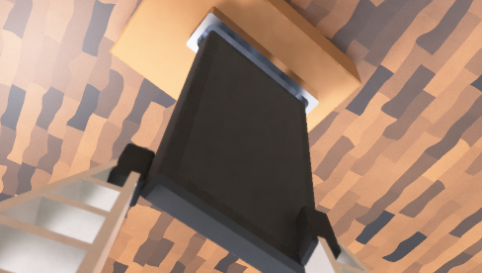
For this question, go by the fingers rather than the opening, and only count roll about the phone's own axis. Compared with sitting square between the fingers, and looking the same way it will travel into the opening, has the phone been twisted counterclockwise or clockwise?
clockwise
